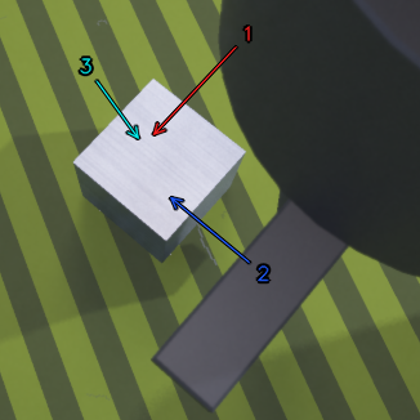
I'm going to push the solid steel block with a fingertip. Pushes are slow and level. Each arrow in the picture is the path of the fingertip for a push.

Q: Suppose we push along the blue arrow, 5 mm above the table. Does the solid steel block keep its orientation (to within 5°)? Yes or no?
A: Yes
